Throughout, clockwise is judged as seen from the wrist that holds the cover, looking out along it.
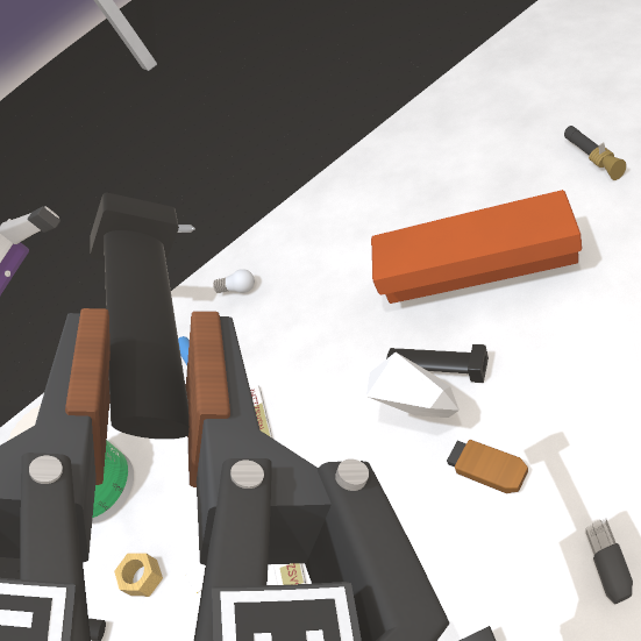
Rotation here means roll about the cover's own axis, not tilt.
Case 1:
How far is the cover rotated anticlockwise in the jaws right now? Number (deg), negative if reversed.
-16
